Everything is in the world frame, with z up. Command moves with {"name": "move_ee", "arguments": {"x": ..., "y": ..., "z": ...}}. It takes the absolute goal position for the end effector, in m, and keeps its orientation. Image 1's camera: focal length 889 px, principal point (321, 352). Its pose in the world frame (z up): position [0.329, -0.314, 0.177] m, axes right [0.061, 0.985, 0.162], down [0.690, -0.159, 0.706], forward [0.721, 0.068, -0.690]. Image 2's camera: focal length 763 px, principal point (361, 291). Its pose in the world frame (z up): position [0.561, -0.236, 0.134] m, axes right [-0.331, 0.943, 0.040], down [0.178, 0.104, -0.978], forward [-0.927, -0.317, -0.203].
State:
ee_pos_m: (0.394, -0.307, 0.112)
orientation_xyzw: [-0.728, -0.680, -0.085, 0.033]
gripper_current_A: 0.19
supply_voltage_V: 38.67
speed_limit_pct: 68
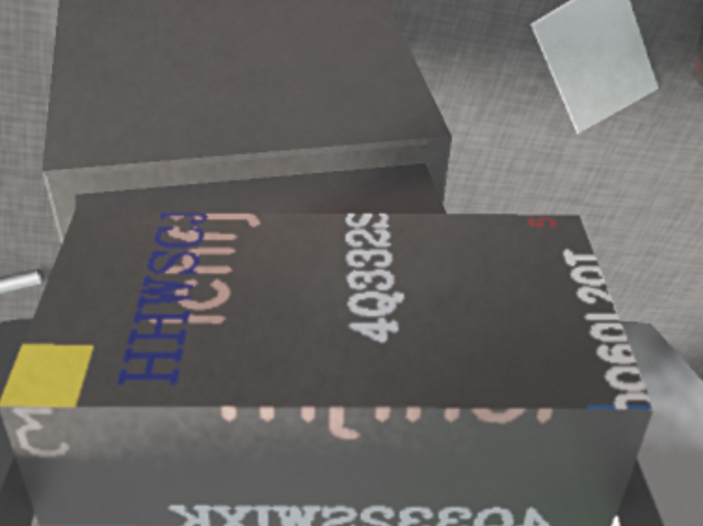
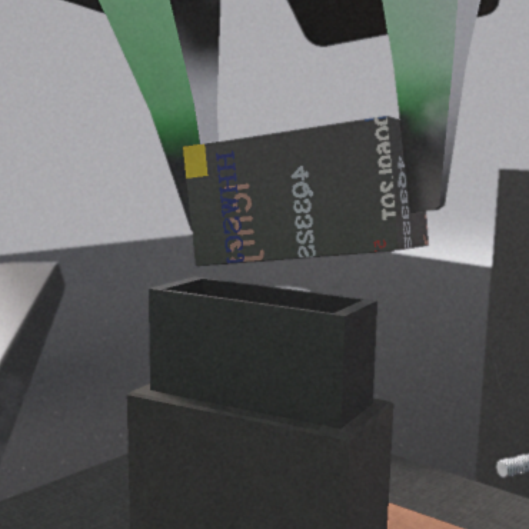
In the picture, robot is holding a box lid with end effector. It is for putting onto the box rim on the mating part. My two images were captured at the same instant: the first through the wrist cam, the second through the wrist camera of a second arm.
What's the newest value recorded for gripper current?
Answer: 0.19 A

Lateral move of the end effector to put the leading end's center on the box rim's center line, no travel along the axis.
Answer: {"name": "move_ee", "arguments": {"x": 0.408, "y": -0.313, "z": 0.112}}

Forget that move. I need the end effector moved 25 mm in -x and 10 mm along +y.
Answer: {"name": "move_ee", "arguments": {"x": 0.369, "y": -0.297, "z": 0.112}}
